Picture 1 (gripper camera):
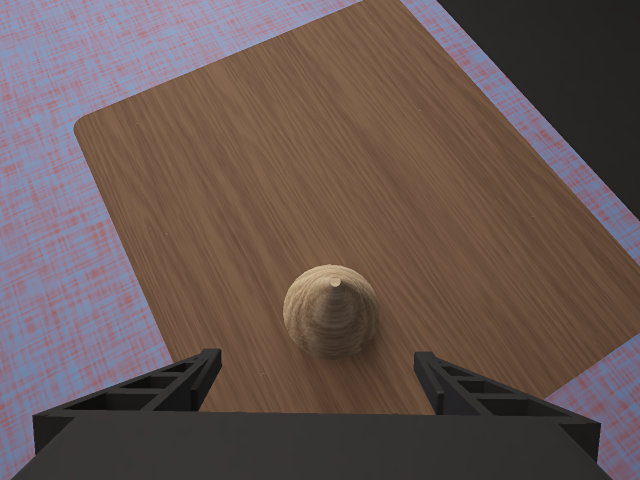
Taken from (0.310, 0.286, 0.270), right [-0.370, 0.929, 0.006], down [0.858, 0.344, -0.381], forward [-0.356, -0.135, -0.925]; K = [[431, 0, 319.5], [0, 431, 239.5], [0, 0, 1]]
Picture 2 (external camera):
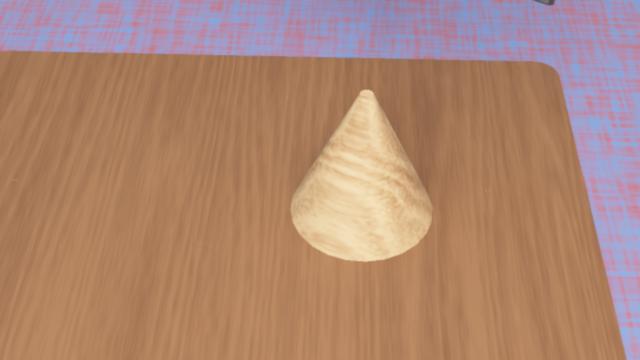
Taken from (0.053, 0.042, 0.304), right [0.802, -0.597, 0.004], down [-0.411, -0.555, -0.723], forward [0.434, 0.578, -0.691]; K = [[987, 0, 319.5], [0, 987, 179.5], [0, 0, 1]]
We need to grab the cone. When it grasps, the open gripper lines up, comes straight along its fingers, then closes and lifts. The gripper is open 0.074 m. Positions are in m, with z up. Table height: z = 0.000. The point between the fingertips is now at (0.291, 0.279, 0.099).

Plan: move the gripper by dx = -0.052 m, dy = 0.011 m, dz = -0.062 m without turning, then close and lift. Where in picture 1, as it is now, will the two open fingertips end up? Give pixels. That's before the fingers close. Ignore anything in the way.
(304, 290) and (436, 292)

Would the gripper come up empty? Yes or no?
No

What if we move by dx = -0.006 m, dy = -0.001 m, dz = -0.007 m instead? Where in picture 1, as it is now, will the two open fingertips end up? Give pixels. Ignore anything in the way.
(228, 345) and (410, 348)

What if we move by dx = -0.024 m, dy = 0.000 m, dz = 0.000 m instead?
(248, 302) and (430, 305)

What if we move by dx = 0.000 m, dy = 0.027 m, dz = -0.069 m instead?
(294, 394) and (434, 396)
